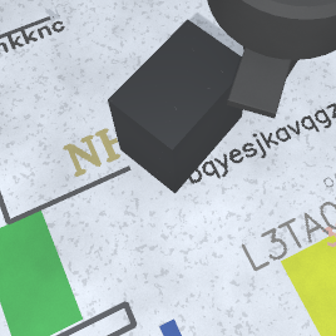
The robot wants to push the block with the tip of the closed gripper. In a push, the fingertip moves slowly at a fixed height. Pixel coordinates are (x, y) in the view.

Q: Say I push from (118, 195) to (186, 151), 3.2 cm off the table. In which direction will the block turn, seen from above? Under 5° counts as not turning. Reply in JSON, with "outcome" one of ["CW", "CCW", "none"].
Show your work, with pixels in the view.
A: In the view, it goes mostly right.
The center of mass is at (181, 109).
The push's line passes below the center of mass.
Pushing right, below the center of mass, turns it counterclockwise.
Answer: {"outcome": "CCW"}
